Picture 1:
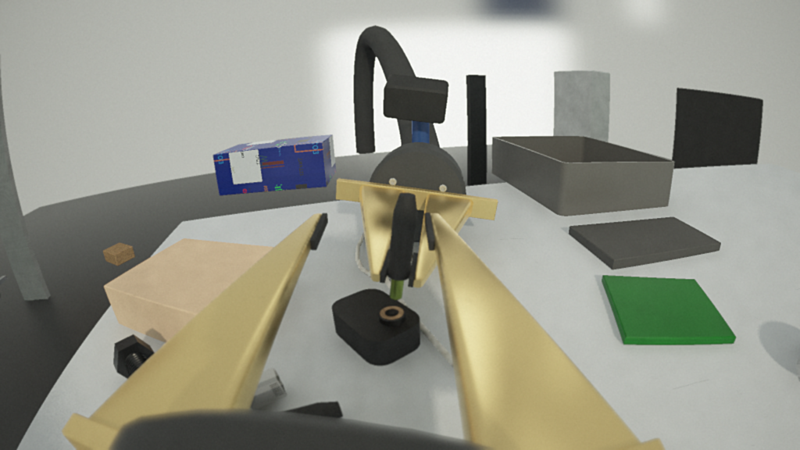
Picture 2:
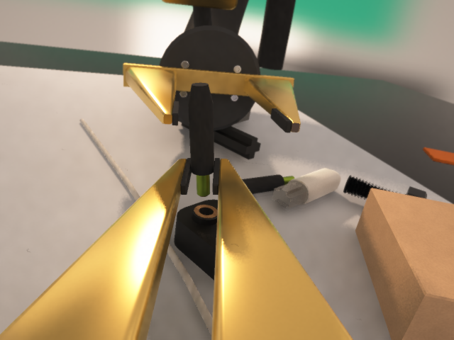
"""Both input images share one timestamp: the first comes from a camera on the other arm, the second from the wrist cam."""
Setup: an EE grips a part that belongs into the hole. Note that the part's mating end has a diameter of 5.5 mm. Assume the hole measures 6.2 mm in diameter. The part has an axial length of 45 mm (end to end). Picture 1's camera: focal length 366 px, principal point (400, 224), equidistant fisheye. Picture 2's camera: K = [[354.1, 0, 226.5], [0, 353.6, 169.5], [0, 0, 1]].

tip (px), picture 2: (203, 194)
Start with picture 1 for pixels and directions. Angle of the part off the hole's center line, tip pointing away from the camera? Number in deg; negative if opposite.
1
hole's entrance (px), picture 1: (391, 312)
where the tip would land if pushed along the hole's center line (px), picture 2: (201, 210)
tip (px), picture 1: (395, 297)
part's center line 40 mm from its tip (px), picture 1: (406, 207)
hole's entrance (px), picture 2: (206, 211)
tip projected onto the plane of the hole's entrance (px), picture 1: (396, 312)
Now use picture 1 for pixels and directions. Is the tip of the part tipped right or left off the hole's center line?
left
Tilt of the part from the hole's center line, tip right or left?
left
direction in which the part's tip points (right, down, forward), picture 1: [-0.10, 0.93, 0.36]
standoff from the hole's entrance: 8 mm
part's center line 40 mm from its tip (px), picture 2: (200, 98)
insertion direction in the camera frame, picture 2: [-0.15, 0.90, 0.42]
